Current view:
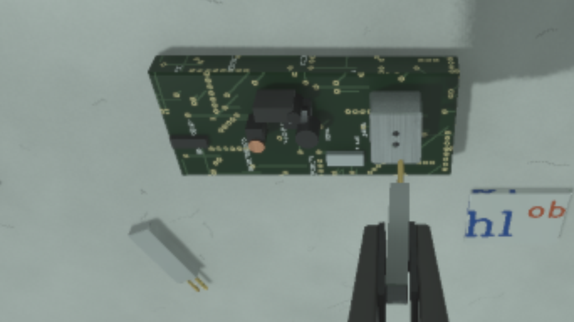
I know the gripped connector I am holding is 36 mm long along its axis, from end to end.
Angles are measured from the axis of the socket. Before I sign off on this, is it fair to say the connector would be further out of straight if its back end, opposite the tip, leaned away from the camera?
Yes

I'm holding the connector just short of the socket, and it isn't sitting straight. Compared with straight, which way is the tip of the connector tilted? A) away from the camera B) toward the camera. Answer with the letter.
B

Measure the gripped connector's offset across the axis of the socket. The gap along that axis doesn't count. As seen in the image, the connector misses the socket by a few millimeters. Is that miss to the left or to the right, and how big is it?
To the right, 1.1 mm

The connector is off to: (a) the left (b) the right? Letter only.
b

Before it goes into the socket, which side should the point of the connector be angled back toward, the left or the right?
It should be angled back toward the left.

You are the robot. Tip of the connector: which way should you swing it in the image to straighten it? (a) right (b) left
b
